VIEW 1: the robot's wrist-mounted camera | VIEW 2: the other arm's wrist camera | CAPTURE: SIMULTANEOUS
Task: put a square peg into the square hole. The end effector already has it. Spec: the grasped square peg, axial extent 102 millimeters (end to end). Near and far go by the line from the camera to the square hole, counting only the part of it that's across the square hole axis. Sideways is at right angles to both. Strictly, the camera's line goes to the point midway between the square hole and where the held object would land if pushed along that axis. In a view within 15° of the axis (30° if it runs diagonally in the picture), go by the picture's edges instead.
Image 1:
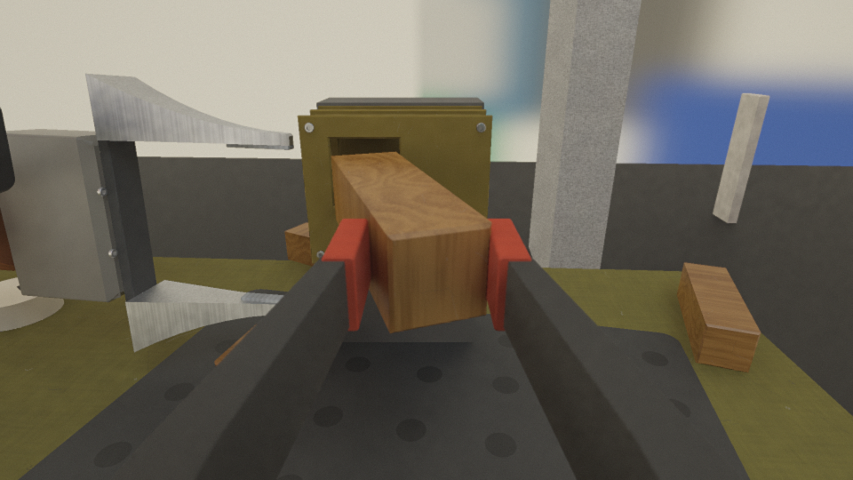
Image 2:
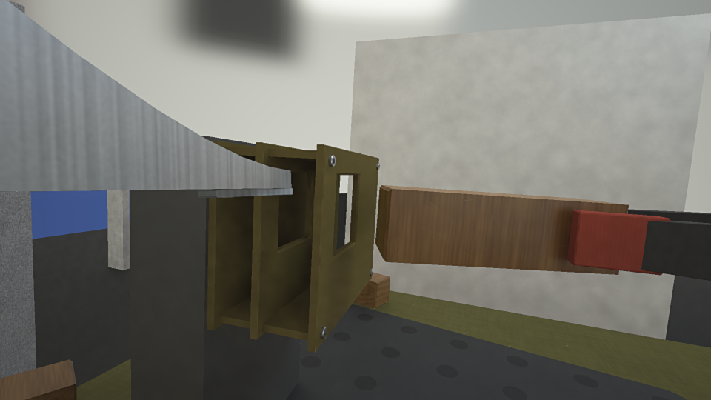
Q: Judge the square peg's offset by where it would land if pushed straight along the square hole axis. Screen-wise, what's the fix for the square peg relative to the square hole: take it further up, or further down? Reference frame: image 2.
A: Take it further up on the screen.
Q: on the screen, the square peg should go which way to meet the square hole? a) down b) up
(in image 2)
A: b
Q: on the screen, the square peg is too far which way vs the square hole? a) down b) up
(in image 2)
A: a
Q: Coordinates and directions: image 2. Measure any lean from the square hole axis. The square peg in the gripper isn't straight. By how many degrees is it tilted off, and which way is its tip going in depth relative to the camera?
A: 19°, tip toward the camera
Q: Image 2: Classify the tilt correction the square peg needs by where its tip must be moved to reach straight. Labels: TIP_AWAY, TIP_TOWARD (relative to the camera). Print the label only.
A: TIP_AWAY
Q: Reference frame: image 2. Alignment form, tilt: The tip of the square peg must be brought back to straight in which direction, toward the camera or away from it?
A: The tip must be brought back 19° away from the camera.
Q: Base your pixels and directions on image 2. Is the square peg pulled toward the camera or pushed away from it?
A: pushed
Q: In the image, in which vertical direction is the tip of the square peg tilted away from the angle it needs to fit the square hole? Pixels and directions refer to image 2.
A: Down
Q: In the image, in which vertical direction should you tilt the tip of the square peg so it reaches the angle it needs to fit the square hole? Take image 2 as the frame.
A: Up
